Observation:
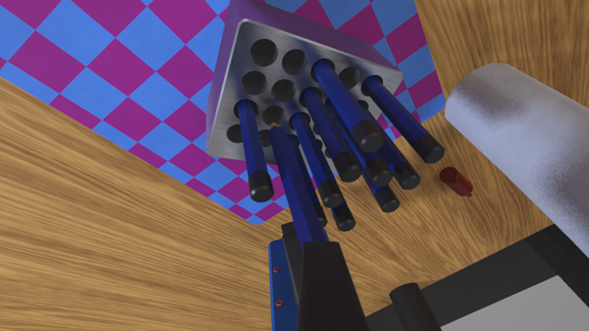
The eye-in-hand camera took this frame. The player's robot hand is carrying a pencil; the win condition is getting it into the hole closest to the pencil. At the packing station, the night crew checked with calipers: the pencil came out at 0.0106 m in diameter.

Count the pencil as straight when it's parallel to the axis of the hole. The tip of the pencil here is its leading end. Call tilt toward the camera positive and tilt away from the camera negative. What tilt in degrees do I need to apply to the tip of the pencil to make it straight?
+5°
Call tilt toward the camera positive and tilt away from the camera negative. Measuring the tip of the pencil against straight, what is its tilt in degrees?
-5°
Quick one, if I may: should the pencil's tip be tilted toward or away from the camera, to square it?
Toward
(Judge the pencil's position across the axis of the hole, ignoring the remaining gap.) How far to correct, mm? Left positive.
-1.9 mm
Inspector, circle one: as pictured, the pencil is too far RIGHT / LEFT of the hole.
Left
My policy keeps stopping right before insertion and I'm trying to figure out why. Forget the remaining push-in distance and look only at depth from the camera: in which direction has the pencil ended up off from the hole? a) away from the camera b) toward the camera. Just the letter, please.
b
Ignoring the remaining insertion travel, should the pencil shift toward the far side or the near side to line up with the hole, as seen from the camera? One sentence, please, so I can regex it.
It should shift toward the far side.
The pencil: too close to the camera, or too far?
Too close
